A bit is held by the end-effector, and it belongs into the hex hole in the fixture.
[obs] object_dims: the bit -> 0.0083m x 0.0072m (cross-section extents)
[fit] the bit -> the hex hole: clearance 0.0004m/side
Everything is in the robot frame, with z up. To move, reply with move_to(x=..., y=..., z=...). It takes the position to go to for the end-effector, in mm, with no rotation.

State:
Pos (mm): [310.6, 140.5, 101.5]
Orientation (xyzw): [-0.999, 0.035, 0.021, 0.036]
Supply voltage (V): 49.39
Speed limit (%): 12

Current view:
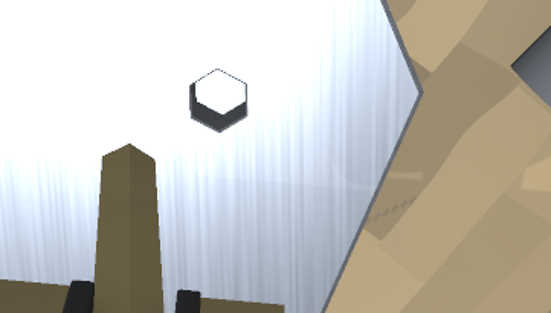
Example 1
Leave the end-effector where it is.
move_to(x=310.6, y=140.5, z=101.5)
